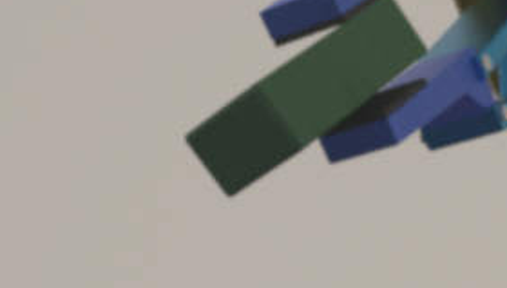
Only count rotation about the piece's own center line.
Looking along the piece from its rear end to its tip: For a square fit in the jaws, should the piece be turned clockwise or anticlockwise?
Anticlockwise

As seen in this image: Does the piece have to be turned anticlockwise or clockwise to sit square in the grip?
Clockwise

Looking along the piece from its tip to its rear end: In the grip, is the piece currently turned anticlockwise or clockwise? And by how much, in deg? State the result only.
13 deg anticlockwise

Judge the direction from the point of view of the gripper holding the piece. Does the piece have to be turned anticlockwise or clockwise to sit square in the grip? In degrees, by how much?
13 deg anticlockwise
